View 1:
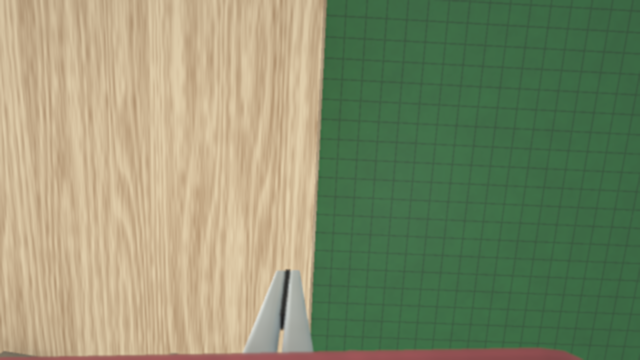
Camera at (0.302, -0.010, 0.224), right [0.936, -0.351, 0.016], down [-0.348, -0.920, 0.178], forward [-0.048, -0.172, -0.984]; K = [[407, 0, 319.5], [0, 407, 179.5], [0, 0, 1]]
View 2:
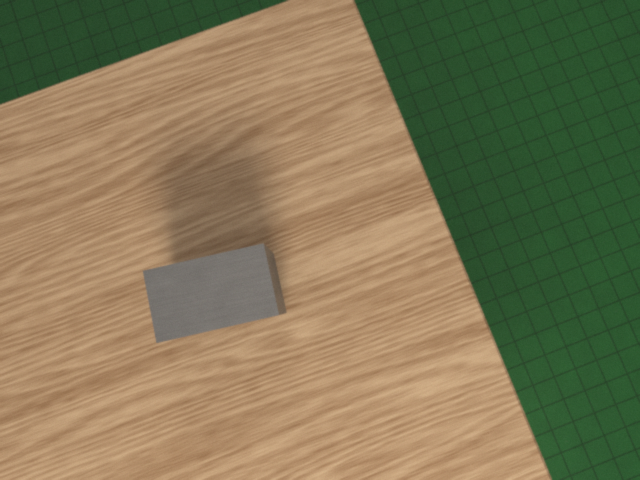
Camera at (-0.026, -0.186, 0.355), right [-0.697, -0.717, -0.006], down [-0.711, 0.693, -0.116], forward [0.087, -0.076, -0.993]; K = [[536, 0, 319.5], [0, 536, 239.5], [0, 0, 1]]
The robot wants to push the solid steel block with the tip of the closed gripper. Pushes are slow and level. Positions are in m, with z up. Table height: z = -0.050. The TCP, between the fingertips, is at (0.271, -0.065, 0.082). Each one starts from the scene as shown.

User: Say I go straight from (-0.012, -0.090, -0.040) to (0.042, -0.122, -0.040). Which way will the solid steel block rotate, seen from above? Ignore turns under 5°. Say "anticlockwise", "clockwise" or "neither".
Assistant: clockwise

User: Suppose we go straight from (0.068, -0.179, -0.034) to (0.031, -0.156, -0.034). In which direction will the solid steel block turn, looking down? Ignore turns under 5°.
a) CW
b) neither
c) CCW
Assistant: a

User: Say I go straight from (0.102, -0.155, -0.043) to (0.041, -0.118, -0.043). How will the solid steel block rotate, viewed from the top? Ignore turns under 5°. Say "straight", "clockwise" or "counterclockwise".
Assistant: counterclockwise

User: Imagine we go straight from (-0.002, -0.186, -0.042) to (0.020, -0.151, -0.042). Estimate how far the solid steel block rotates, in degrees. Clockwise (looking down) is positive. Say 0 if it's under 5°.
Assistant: 0

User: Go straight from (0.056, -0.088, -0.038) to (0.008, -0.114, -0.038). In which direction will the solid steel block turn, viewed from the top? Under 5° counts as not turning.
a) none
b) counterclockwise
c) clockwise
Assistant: b

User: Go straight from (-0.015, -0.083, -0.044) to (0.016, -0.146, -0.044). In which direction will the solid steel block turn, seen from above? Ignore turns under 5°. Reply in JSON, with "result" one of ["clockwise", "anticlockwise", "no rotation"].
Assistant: {"result": "anticlockwise"}

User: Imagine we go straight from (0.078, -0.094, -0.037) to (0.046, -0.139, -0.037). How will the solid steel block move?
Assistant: It slides, and turns clockwise by about 15° (seen from above).

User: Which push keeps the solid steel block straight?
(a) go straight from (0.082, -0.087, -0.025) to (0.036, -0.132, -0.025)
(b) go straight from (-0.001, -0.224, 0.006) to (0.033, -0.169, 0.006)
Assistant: (a)
